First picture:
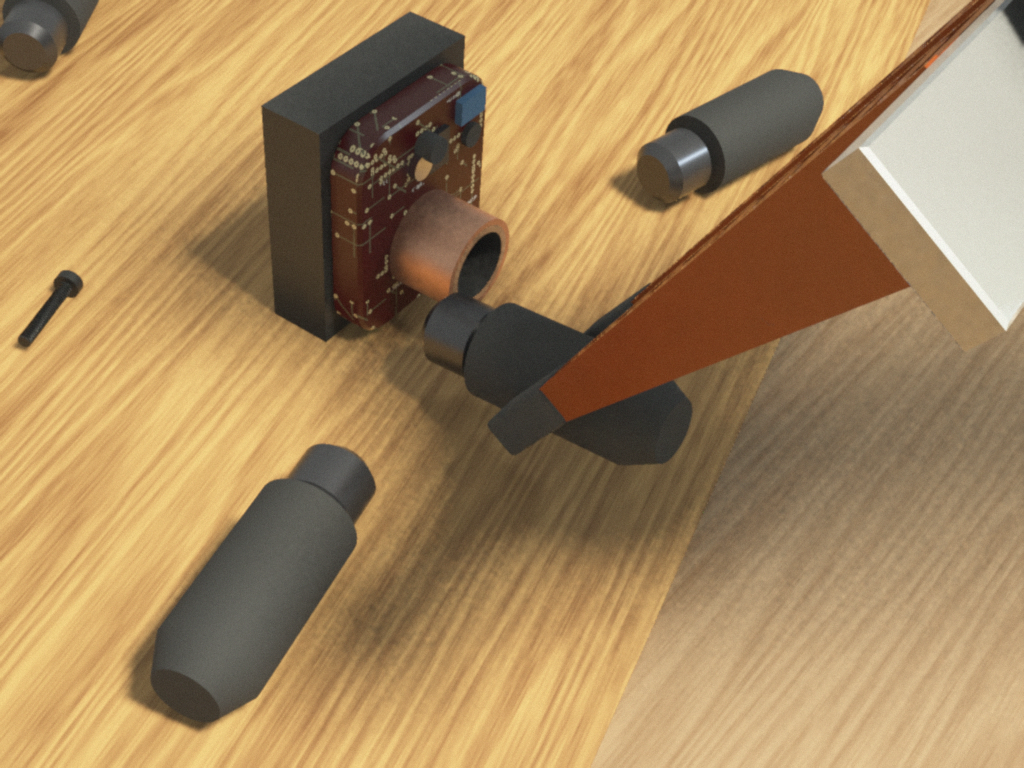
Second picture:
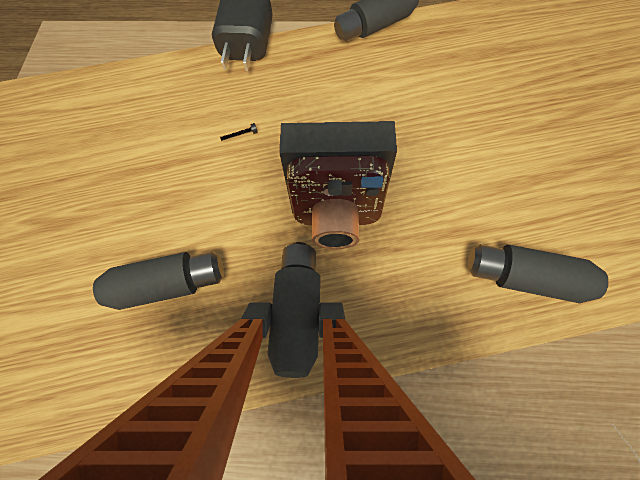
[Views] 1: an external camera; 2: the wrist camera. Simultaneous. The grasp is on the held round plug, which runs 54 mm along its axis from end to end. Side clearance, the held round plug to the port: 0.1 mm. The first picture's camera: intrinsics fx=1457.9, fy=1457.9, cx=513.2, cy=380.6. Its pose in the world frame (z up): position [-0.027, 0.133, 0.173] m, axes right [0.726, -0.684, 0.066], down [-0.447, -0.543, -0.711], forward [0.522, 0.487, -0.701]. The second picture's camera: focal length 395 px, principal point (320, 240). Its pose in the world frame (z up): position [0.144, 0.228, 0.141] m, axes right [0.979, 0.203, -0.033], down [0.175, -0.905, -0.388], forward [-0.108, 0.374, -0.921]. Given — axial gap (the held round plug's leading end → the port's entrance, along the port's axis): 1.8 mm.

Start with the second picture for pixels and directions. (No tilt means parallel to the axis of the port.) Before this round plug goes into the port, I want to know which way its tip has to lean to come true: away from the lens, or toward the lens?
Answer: Toward the lens

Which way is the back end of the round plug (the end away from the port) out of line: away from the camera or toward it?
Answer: Toward it

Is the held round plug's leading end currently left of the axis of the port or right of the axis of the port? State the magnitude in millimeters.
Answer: Left, 15.7 mm

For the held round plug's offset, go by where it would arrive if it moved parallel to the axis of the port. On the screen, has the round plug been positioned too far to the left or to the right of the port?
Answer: It has been positioned too far to the left.

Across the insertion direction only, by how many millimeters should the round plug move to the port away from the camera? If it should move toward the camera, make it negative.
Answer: -4.2 mm

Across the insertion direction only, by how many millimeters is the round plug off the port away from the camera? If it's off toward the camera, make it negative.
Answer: +4.2 mm

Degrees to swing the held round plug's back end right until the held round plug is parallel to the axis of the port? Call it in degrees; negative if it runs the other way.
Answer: 2
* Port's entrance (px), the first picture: (479, 266)
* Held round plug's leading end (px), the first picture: (438, 323)
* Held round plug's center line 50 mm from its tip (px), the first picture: (653, 422)
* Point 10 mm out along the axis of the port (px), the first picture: (520, 286)
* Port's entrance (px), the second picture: (335, 240)
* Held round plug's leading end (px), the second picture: (299, 247)
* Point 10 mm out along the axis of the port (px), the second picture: (335, 262)
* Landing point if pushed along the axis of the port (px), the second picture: (299, 243)
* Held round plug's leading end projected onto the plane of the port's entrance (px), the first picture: (431, 319)
